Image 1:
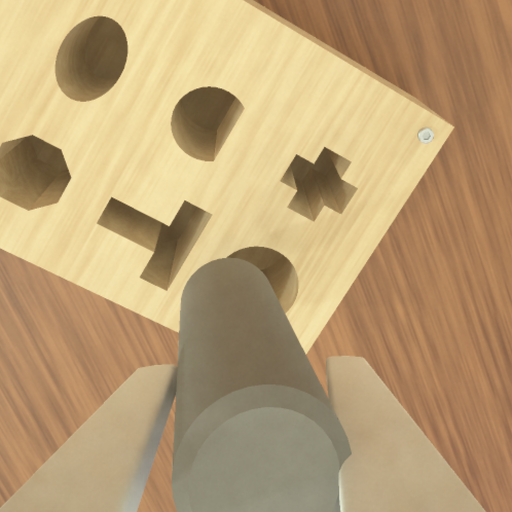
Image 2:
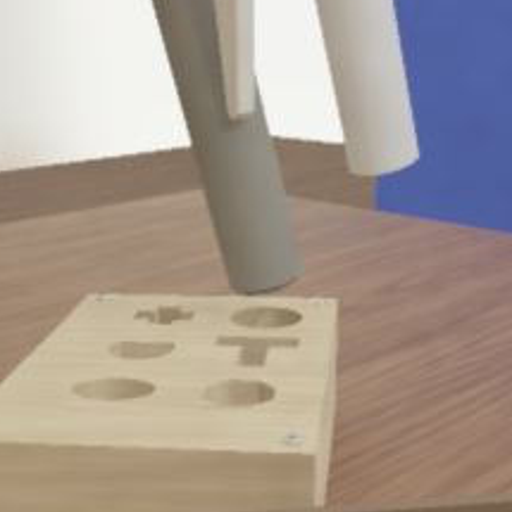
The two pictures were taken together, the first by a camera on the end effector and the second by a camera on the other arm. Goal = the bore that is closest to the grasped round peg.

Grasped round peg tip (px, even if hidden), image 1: [227, 301]
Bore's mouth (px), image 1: [255, 286]
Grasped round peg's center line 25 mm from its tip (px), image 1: [233, 332]
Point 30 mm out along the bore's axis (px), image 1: [259, 347]
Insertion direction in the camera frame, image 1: [-0.10, -0.25, 0.96]
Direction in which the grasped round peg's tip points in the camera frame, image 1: [-0.16, -0.02, 0.99]
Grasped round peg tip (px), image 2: [268, 284]
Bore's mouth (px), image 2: [266, 317]
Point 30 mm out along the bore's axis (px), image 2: [265, 221]
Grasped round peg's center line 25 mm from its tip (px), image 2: [247, 202]
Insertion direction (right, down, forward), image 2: [0.01, 0.91, 0.41]
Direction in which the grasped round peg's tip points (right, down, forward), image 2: [0.25, 0.87, 0.43]
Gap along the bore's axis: 12.8 mm
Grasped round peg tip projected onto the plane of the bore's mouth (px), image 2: [268, 324]
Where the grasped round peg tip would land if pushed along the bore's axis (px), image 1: [227, 278]

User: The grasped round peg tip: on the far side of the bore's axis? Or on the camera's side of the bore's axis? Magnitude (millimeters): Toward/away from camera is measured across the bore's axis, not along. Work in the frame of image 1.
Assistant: 2.5 mm to the camera's side

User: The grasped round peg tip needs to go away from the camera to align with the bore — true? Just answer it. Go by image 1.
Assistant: Yes

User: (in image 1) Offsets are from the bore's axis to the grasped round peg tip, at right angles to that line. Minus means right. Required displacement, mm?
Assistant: -7.2 mm

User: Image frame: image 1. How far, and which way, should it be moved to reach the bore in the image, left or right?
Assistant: 7.2 mm right

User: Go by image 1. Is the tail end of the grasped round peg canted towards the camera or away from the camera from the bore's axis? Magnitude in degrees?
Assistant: 13 degrees towards

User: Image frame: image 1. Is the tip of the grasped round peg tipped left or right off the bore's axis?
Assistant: Left
